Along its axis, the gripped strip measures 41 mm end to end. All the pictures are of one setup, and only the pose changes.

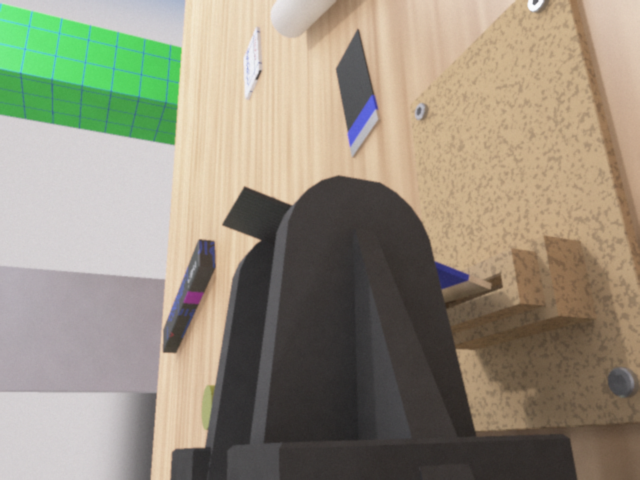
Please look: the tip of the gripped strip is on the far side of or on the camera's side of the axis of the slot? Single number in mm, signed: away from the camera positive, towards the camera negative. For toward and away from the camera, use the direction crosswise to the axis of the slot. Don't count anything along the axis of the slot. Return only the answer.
0

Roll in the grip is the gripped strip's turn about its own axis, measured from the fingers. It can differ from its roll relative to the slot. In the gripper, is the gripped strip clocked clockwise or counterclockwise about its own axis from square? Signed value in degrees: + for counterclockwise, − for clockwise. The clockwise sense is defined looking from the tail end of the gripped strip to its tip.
-6

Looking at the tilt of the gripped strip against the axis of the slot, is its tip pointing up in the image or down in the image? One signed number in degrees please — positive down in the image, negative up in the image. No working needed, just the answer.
+15

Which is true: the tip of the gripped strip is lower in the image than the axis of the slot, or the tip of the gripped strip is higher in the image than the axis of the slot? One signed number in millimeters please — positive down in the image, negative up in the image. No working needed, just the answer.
0
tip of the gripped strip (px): (459, 295)
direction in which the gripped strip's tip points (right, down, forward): [0.91, 0.36, 0.22]

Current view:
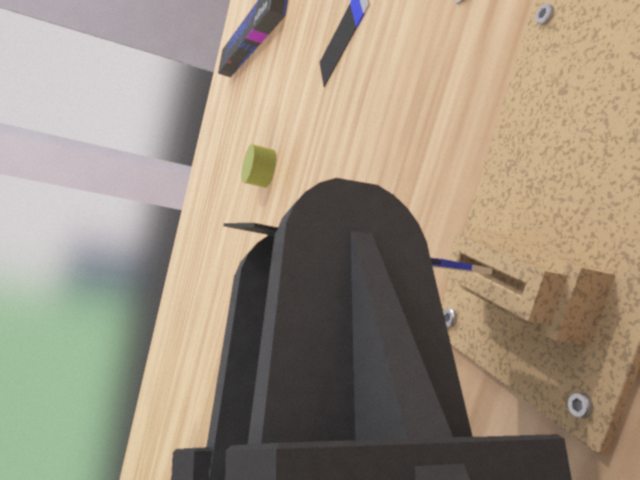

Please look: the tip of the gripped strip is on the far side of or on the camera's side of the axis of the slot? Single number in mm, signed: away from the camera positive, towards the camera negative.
0

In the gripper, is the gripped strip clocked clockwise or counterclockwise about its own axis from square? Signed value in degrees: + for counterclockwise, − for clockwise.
-21

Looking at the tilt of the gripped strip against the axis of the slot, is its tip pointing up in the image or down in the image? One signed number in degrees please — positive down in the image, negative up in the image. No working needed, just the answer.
0

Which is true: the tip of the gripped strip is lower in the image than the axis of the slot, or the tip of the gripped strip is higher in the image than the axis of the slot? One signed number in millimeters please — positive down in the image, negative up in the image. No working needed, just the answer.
0
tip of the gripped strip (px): (458, 267)
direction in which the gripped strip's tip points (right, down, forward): [0.90, 0.18, 0.39]

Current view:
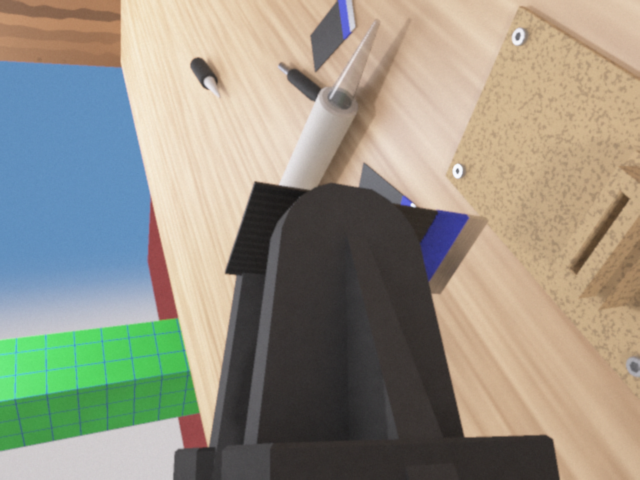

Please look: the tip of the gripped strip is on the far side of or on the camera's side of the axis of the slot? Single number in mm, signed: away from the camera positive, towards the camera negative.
+6

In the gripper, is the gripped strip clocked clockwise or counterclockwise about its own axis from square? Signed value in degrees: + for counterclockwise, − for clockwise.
+30

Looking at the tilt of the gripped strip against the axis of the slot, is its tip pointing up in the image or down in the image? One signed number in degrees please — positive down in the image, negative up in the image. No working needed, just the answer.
+10

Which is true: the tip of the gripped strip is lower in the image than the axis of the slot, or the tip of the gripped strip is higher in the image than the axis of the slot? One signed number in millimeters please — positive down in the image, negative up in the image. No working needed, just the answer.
+2
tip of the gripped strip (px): (462, 257)
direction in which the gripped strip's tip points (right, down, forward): [0.91, 0.11, 0.39]

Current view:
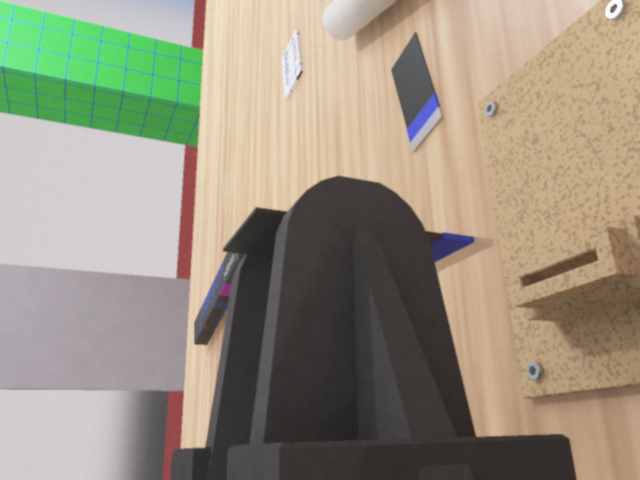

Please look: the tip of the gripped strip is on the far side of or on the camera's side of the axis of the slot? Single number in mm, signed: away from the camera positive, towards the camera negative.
0

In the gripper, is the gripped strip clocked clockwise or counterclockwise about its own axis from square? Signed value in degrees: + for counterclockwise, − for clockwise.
0

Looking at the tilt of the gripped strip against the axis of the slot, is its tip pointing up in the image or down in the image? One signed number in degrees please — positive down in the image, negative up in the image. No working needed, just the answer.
0

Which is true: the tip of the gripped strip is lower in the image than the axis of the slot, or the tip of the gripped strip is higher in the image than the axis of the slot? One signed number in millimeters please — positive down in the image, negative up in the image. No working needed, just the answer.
0
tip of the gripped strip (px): (460, 258)
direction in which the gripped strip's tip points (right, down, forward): [0.91, 0.11, 0.39]

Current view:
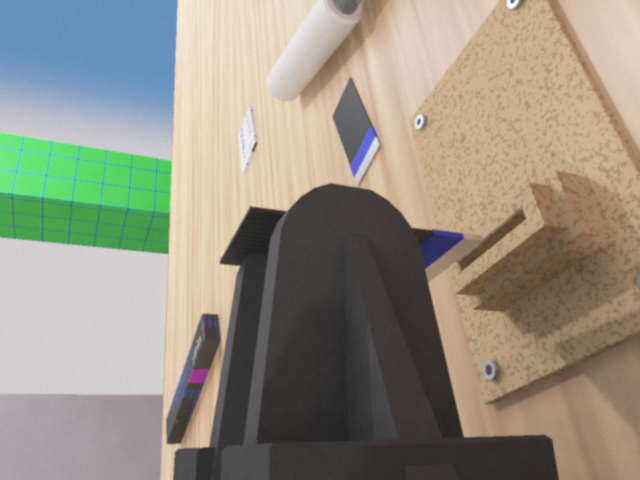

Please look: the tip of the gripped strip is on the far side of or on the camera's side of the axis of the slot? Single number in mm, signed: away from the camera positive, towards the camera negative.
+2

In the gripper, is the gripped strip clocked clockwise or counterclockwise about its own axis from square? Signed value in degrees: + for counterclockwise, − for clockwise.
+9

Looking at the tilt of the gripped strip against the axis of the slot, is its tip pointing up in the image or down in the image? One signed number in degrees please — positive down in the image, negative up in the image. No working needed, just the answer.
0

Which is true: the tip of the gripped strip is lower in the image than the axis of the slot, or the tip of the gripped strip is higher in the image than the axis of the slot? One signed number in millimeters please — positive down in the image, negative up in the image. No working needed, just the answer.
+4
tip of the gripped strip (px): (452, 261)
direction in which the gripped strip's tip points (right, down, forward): [0.92, 0.11, 0.39]

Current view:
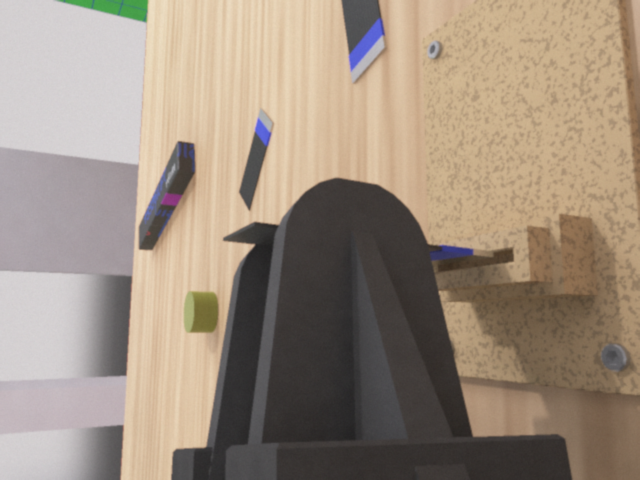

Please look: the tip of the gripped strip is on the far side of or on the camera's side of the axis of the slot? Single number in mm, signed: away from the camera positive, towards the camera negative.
+2

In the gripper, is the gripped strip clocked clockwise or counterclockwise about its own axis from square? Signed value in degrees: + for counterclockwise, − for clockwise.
-13

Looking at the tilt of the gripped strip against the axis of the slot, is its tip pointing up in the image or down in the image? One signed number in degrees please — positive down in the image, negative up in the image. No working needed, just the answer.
+2

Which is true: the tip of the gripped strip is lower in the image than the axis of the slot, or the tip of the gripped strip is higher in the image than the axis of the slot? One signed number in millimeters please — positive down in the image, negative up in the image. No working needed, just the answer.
0
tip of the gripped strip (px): (459, 259)
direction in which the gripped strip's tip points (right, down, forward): [0.91, 0.11, 0.39]

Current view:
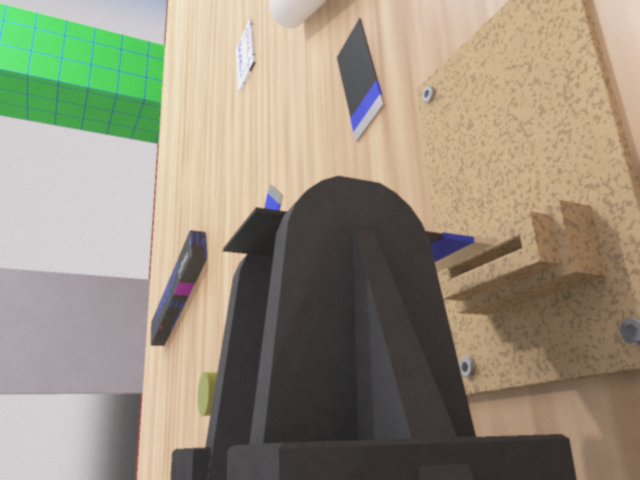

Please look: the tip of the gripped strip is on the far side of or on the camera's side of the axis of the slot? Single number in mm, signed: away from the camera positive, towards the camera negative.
0

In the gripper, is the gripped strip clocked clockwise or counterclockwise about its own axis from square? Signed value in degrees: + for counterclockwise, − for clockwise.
0

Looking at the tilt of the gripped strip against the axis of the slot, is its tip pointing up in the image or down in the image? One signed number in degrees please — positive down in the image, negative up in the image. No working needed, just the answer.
0

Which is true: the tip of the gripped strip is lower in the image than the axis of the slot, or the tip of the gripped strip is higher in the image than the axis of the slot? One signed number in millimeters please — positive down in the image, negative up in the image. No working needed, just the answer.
0
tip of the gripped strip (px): (460, 258)
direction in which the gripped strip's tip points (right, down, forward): [0.91, 0.11, 0.39]

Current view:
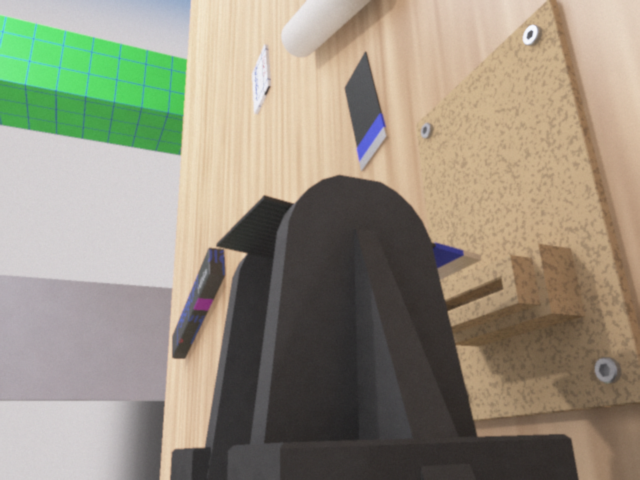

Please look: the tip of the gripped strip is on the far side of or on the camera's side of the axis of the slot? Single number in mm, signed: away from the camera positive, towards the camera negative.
-3

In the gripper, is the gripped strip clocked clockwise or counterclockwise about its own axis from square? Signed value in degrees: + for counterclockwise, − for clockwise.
+5

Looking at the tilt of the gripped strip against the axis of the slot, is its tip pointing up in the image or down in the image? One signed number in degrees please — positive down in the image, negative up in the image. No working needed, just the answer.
+6

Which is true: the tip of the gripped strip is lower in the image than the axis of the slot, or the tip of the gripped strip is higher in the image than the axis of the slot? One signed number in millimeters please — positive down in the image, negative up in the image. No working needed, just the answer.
-4
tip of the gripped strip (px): (445, 274)
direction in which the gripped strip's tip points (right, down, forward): [0.86, 0.22, 0.46]
